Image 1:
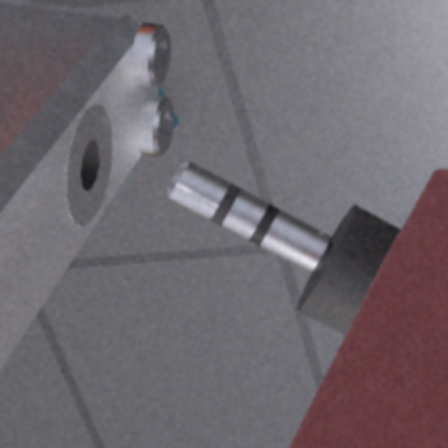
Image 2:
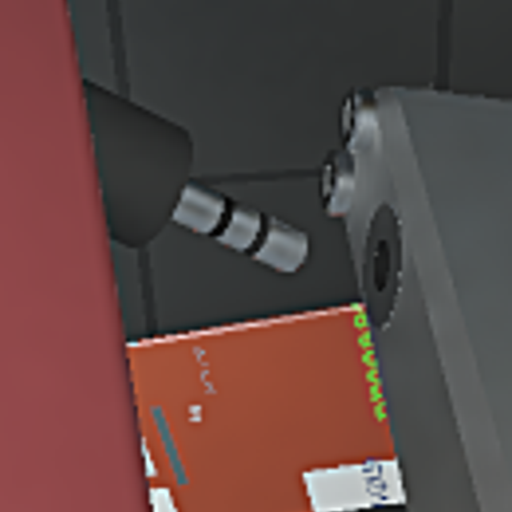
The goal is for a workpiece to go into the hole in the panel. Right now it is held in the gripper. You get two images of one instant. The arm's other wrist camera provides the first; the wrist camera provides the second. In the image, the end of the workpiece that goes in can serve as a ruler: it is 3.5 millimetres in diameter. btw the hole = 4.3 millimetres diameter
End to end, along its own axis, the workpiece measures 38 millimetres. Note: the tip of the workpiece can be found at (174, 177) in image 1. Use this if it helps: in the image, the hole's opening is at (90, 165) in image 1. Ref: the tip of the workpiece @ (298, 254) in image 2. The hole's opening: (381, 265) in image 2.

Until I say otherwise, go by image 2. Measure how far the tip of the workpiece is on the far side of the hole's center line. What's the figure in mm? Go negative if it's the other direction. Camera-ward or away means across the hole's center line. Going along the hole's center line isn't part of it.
0

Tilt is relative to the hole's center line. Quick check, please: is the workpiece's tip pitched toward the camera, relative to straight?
No
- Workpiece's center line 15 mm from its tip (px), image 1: (336, 262)
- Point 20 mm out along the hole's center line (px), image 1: (333, 197)
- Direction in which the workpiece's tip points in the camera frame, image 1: [-0.85, -0.48, -0.22]
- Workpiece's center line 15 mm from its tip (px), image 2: (144, 181)
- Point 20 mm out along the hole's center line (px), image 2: (138, 236)
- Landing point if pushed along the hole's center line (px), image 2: (382, 264)
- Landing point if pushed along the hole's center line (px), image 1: (90, 165)

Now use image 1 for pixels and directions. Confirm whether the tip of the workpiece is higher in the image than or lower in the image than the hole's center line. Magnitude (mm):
0 mm
